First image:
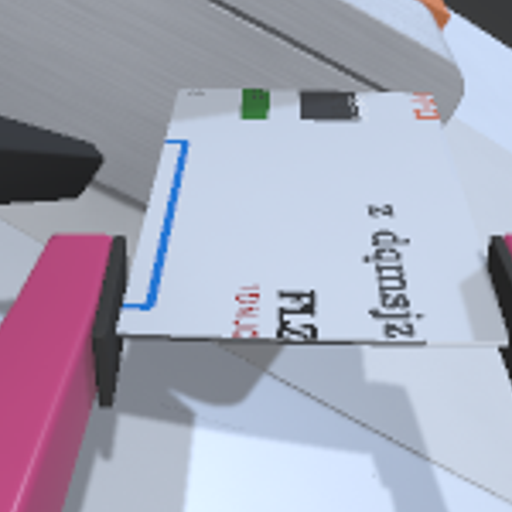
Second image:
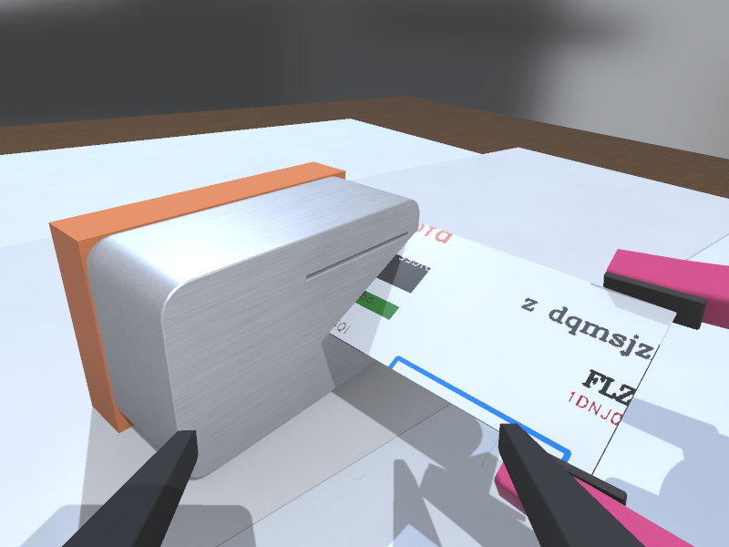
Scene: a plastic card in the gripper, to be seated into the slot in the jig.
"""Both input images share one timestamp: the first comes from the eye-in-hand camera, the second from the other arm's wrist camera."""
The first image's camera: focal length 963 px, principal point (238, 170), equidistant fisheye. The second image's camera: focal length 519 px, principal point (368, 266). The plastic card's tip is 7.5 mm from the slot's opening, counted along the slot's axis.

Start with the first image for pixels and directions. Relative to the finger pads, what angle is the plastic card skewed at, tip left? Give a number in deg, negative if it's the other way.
-3

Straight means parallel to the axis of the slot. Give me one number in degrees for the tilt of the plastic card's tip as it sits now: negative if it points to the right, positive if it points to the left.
-2°

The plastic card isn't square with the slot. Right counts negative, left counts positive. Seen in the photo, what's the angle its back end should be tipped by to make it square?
-2°

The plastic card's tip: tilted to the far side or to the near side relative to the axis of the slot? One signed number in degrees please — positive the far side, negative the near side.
1

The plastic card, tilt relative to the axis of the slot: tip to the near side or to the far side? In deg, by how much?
Far side, 1°

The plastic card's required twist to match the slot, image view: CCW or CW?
CW

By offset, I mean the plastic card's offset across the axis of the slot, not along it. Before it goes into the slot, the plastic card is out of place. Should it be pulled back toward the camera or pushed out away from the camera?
Pulled back
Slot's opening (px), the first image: (318, 56)
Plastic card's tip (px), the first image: (305, 92)
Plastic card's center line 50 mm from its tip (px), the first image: (309, 209)
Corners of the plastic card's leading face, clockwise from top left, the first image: (185, 87), (424, 93), (424, 97), (185, 91)
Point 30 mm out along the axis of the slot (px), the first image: (326, 114)
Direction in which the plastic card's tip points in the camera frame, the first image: [0.05, -0.47, 0.88]
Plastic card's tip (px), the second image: (378, 275)
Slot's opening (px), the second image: (363, 253)
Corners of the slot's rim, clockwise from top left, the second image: (308, 275), (407, 232), (407, 235), (308, 279)
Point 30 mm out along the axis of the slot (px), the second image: (434, 281)
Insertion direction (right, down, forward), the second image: [-0.76, -0.31, 0.57]
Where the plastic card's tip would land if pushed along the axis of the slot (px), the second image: (362, 268)
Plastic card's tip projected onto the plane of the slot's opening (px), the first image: (304, 78)
